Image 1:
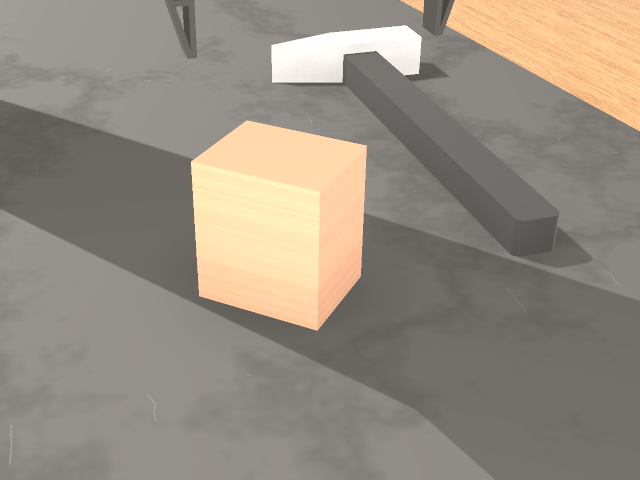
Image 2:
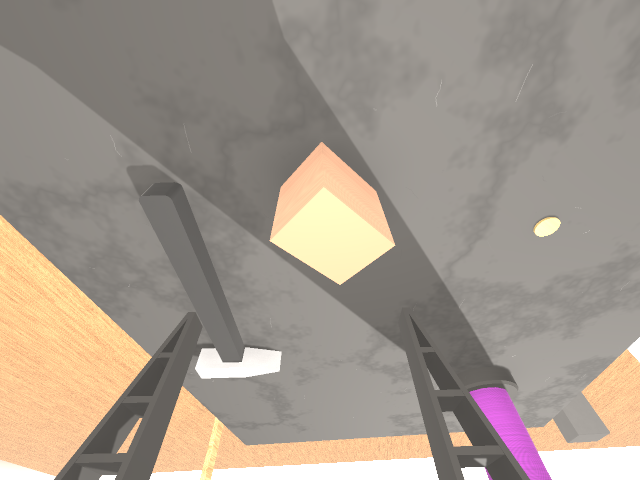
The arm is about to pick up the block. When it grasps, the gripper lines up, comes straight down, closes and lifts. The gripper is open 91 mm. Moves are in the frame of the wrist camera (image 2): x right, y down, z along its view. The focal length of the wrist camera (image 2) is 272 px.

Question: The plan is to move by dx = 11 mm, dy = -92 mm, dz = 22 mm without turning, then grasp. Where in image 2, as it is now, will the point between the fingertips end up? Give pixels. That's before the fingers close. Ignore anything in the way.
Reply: (323, 133)

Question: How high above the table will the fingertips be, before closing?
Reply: 23 mm

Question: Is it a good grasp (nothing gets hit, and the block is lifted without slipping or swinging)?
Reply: No.

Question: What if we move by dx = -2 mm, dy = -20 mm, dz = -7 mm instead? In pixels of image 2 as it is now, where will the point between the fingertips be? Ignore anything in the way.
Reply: (292, 275)

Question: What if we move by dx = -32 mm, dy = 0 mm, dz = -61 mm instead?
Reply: (137, 395)

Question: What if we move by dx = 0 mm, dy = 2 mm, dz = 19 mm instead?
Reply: (302, 310)

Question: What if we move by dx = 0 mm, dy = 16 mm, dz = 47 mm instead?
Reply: (305, 321)
